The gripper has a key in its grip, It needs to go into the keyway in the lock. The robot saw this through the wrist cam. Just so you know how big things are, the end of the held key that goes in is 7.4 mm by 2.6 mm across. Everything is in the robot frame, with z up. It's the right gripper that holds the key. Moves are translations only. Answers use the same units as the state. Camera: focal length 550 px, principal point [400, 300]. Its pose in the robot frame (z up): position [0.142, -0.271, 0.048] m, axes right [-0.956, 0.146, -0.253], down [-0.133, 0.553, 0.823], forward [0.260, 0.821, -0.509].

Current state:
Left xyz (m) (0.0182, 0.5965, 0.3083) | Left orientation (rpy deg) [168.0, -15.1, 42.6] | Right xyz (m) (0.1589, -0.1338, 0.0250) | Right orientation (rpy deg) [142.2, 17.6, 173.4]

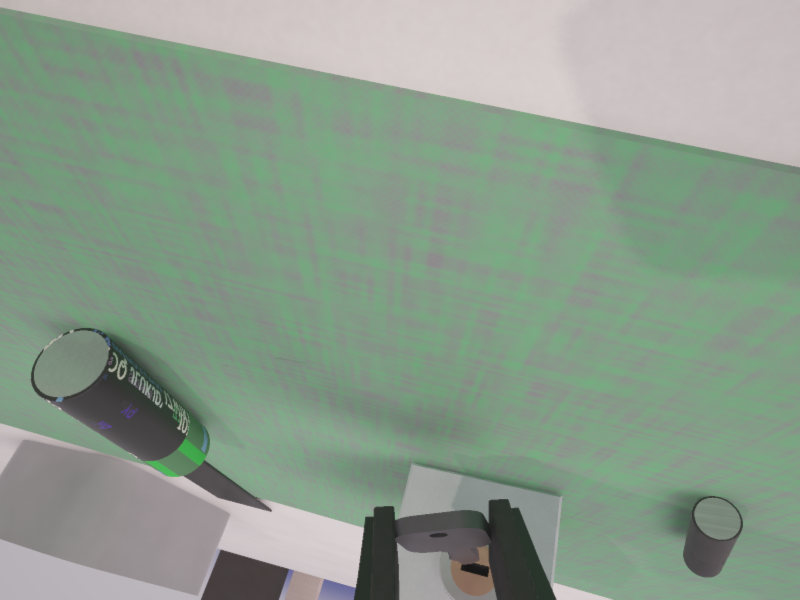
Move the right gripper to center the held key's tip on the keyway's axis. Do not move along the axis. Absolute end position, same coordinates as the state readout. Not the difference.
(0.1568, -0.1338, 0.0258)
